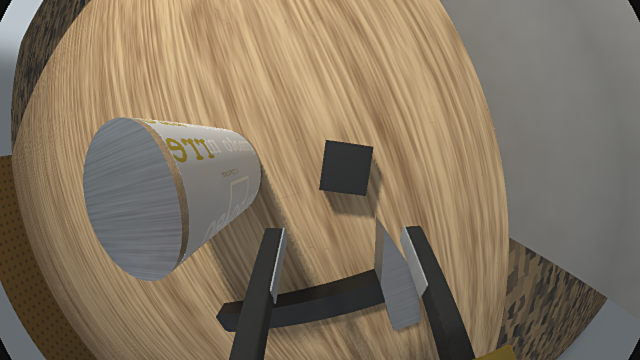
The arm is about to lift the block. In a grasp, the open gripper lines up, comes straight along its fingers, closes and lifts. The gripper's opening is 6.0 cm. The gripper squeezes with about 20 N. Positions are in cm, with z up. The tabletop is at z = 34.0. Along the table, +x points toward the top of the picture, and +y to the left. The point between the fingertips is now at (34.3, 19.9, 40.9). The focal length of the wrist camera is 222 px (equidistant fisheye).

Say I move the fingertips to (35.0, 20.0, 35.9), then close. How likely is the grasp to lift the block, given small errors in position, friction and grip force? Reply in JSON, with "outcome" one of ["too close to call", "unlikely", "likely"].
{"outcome": "unlikely"}

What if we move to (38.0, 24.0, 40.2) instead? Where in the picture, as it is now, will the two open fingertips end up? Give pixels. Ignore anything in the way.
(213, 161) and (322, 159)

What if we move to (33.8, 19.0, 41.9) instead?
(301, 251) and (422, 247)

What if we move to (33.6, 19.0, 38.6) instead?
(306, 230) and (400, 228)

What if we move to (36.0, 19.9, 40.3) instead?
(286, 198) and (400, 197)

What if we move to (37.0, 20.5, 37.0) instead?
(284, 172) and (375, 172)

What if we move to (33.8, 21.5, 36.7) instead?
(273, 216) and (359, 217)

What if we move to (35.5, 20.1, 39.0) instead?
(287, 202) and (389, 201)

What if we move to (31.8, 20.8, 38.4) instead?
(279, 254) and (370, 254)
